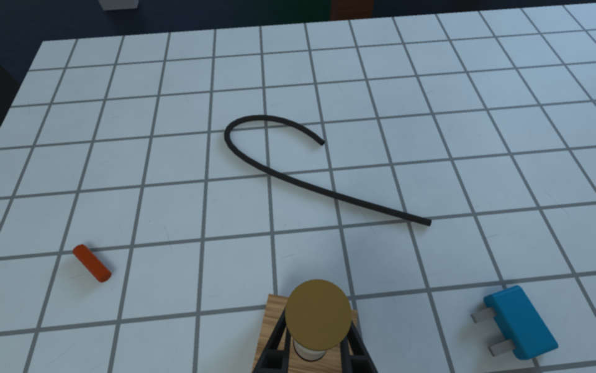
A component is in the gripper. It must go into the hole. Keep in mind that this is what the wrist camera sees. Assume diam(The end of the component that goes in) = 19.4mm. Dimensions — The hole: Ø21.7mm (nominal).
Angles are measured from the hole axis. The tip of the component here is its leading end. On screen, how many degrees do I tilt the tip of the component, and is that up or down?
2.0°, up

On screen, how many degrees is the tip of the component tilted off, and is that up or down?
2.0°, down

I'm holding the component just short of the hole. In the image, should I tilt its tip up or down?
Up
